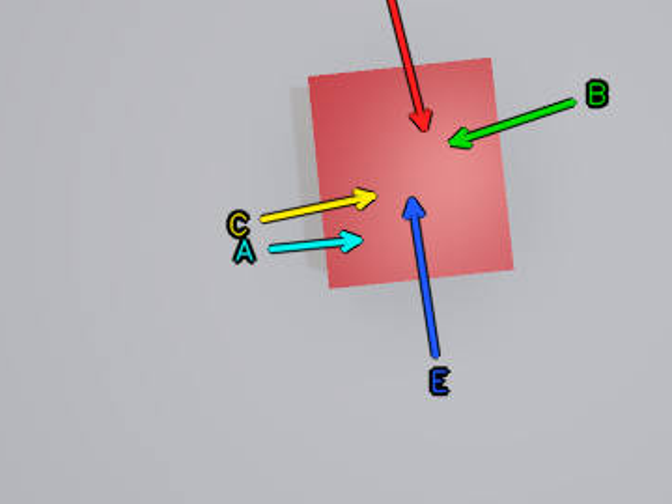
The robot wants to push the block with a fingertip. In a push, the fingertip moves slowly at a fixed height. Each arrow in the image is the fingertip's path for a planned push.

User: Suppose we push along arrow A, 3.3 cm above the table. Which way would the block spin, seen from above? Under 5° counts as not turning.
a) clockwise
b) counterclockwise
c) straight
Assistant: b
